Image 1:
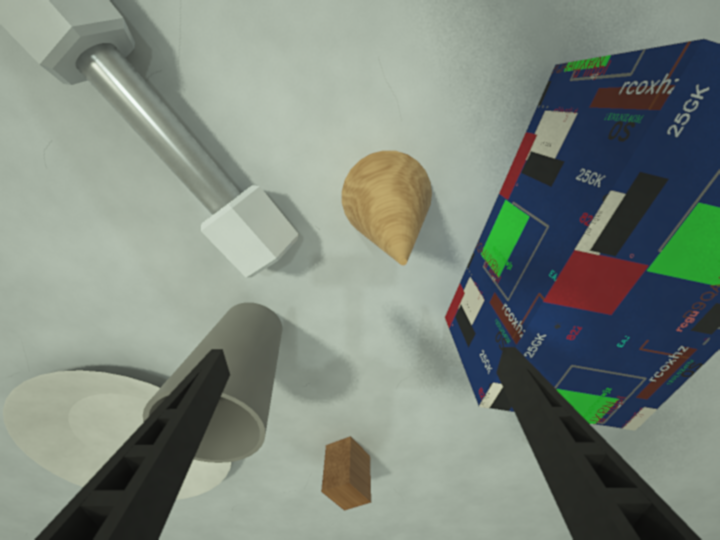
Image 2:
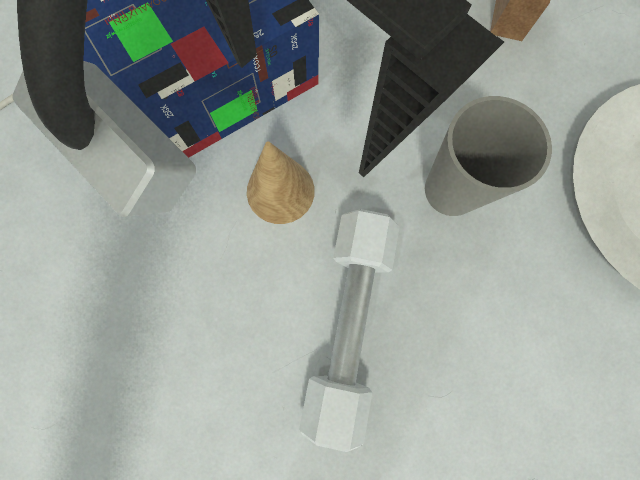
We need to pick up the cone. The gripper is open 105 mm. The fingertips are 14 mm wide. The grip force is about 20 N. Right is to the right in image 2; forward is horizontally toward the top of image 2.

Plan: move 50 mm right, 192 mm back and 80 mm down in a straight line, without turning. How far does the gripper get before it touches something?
All the way
